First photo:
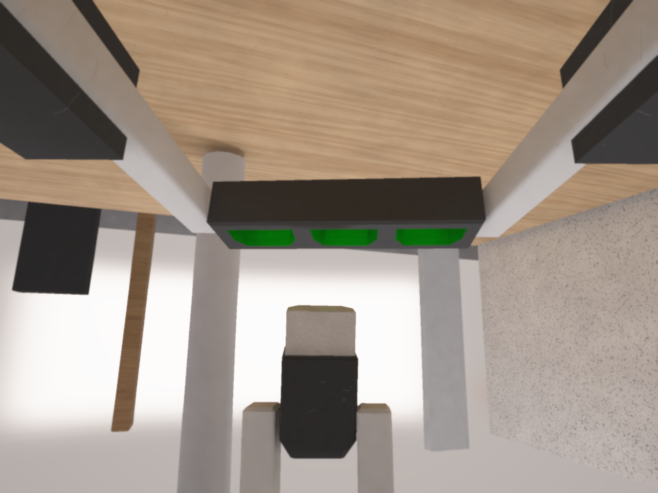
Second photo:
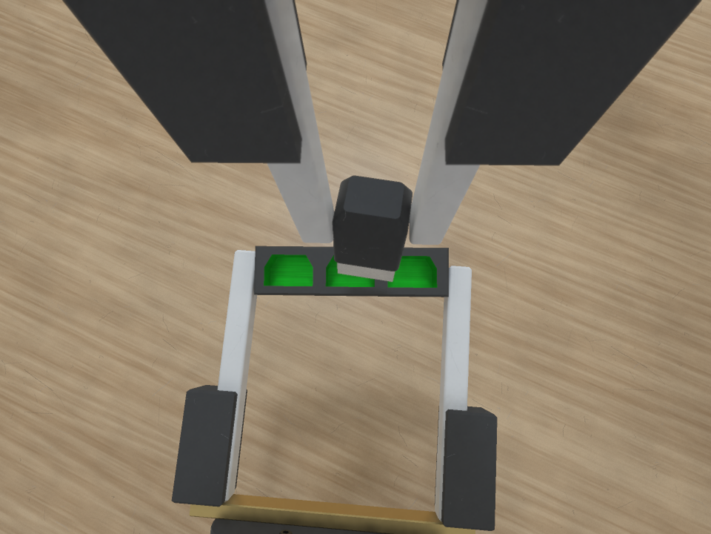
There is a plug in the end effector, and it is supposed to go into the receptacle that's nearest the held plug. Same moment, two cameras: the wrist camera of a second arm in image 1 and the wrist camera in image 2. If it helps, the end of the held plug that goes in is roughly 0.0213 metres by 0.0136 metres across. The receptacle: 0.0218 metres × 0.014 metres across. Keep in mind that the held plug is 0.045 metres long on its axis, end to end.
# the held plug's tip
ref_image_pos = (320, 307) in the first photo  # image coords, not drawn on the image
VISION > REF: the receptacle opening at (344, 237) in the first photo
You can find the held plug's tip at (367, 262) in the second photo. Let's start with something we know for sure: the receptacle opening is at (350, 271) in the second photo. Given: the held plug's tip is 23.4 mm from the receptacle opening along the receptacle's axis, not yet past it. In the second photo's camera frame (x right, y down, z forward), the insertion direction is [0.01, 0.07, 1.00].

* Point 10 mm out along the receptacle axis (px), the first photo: (344, 266)
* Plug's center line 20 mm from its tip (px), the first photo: (319, 370)
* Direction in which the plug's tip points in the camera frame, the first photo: [0.03, -1.00, 0.01]
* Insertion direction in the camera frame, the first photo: [0.03, -0.93, 0.38]
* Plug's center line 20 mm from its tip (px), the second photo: (370, 236)
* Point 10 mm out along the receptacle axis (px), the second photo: (349, 269)
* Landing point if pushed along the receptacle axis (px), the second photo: (366, 266)
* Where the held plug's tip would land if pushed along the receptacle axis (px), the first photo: (323, 240)
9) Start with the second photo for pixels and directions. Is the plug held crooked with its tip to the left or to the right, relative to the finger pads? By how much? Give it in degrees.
Left, 2.6 deg
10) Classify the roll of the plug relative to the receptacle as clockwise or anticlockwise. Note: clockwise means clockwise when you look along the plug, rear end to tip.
Clockwise
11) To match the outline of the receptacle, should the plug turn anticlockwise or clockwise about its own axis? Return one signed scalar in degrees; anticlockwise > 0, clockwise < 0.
8.7
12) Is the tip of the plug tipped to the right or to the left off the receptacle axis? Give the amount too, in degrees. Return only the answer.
Left, 1.9 deg
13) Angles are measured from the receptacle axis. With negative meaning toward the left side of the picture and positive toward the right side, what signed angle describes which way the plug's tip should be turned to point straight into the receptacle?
+1.9°
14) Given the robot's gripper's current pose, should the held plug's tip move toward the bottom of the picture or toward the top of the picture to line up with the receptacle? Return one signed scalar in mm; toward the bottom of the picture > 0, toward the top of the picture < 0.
2
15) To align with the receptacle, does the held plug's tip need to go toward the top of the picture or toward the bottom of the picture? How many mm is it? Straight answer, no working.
Down, 2 mm
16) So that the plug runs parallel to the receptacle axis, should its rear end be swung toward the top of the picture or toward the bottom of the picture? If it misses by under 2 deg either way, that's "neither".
Down
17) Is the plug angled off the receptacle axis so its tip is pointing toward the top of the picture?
No
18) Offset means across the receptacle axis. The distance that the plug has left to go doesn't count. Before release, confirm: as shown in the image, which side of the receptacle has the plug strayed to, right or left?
Right
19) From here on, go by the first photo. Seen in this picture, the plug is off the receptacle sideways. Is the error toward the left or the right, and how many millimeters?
Toward the left, 7 mm
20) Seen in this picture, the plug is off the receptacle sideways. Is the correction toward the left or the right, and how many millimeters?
Toward the right, 7 mm
